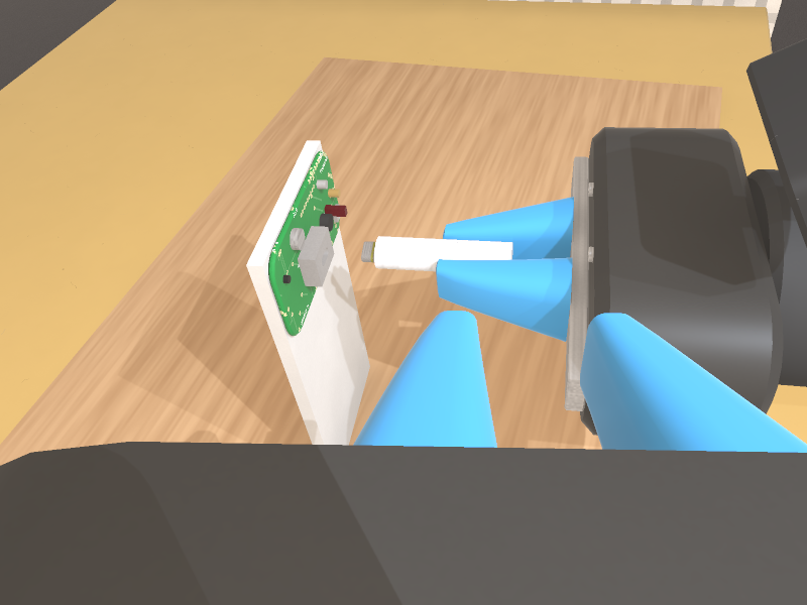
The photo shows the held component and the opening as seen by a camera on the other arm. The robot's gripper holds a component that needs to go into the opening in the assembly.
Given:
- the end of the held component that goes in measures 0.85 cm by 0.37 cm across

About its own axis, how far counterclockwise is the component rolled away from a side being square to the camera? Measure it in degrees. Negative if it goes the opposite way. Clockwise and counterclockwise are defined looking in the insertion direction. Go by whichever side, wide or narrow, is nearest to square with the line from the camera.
-29.5
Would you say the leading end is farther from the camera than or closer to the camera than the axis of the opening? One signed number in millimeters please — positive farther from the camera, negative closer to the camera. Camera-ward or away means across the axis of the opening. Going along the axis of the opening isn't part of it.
3
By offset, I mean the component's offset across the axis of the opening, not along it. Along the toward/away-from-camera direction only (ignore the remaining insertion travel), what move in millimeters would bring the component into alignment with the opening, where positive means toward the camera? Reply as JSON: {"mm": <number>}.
{"mm": 3}
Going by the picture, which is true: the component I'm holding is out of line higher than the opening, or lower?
higher
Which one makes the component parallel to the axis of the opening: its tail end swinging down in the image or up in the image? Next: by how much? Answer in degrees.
0.0°
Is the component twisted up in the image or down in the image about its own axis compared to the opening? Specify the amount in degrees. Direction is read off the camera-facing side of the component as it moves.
down, 17.3°
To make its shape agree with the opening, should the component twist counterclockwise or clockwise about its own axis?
clockwise
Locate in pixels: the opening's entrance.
[325, 256]
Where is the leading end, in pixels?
[363, 251]
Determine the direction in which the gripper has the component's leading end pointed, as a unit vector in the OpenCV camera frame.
[-0.98, -0.06, 0.20]
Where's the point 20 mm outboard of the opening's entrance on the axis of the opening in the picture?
[375, 259]
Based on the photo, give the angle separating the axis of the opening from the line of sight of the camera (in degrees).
71.8°
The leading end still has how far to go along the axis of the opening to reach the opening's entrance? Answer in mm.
14 mm
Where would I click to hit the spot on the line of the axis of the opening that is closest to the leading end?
[361, 258]
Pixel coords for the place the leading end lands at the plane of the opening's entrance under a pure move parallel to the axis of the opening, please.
[327, 249]
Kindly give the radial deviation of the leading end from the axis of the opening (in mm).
4 mm
